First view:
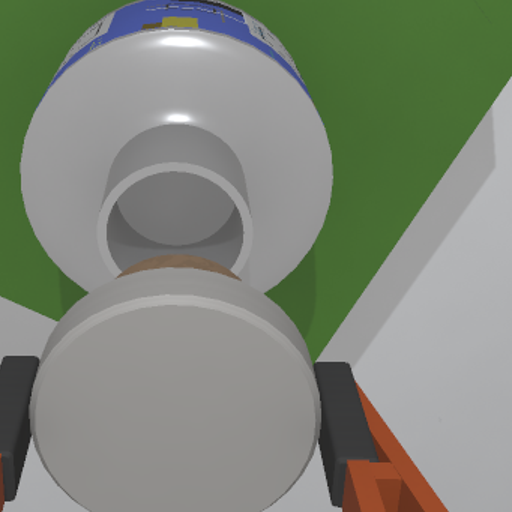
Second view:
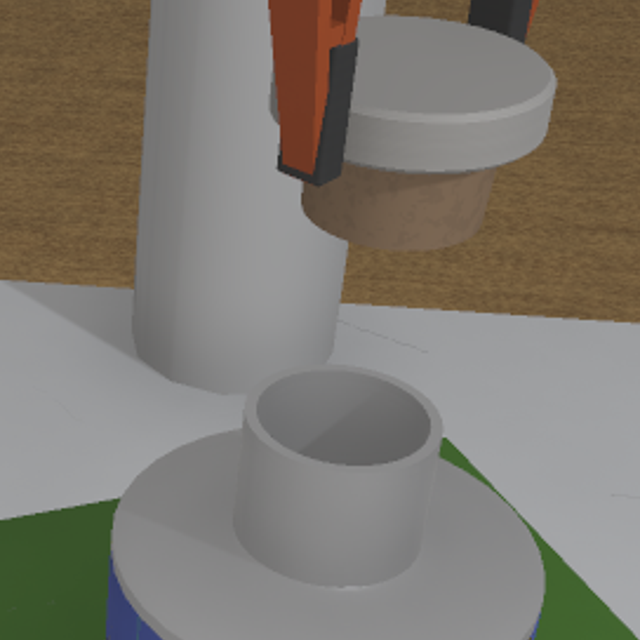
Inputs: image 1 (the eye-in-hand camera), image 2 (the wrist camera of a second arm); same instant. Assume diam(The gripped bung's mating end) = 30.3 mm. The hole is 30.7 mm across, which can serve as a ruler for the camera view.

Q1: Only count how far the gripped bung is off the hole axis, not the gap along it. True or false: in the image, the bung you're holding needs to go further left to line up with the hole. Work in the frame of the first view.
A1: True
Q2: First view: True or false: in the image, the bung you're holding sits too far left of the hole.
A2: False
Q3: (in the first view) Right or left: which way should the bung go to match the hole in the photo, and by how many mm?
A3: Left, 1.0 mm
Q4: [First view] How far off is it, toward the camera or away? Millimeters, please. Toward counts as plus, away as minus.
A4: +3.9 mm
